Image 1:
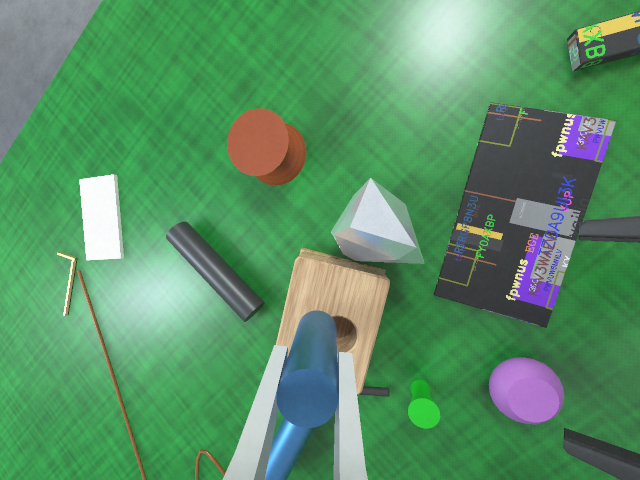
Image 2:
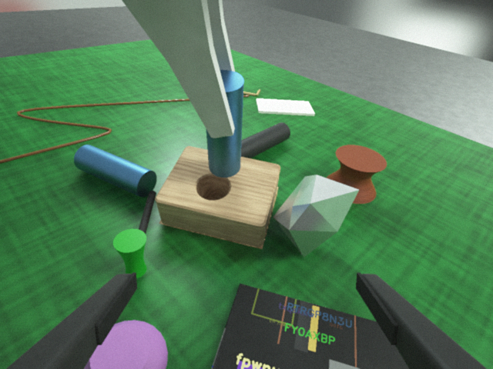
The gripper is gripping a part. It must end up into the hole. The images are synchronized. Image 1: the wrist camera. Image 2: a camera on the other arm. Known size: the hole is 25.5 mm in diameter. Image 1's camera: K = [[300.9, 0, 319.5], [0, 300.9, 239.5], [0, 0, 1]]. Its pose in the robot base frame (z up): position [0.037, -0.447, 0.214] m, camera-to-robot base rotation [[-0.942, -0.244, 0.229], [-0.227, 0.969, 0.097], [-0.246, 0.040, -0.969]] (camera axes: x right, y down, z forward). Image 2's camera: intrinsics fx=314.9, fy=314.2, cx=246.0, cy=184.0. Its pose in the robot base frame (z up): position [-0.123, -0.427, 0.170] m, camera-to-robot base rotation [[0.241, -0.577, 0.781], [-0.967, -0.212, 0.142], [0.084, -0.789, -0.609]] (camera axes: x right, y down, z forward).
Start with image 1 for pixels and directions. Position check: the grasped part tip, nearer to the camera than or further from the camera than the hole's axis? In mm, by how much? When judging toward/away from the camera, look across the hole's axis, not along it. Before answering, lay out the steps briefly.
Image 1: leading end at [317, 329], hole at [337, 336]
Image 2: leading end at [224, 165], hole at [213, 186]
Let g be the gap along the axis, d the offset away from image 1's camera, and s the offset to the right in image 1
s ≈ -13.8 mm
In image 1 it looks -3.8 mm out along the axis: 0.38 g + 0.92 d + 0.08 s = -3.8
In image 2 it looks 15.0 mm out along the axis: 0.66 g + 0.17 d - 0.73 s = 15.0
Solving: g = 9.2 mm, d = -6.7 mm
Final answer: 6.7 mm nearer
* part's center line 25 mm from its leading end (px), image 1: [314, 346]
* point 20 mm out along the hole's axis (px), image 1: [337, 349]
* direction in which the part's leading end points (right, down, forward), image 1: [0.04, -0.08, 1.00]
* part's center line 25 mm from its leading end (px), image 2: [224, 141]
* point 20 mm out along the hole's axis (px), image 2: [211, 167]
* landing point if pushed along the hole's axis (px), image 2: [224, 174]
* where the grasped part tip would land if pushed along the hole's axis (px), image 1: [318, 323]
